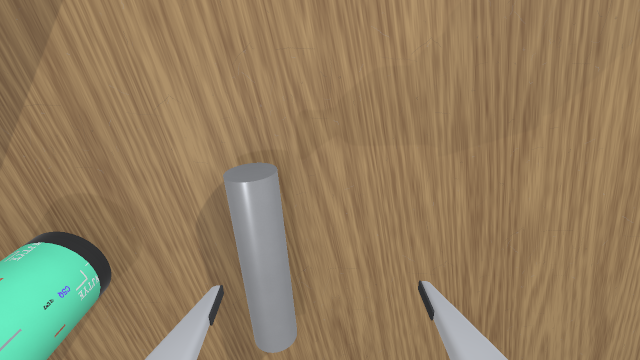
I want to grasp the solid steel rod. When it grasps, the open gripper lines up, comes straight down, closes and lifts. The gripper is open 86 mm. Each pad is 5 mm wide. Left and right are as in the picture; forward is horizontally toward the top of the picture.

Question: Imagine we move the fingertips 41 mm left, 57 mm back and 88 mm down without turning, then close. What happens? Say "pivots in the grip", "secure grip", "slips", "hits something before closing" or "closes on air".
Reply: secure grip
